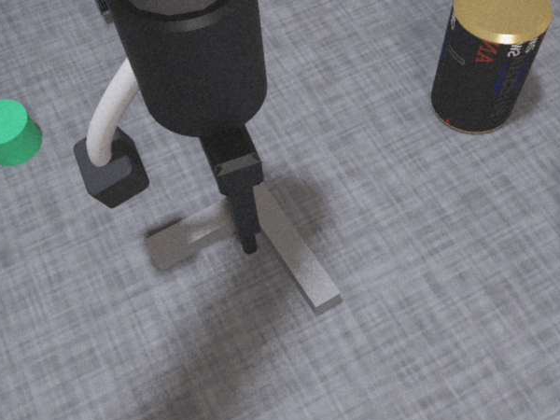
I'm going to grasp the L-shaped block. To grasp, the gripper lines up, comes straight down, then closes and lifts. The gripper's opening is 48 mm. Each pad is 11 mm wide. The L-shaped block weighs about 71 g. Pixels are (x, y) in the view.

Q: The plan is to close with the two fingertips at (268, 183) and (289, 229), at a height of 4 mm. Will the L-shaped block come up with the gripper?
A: No
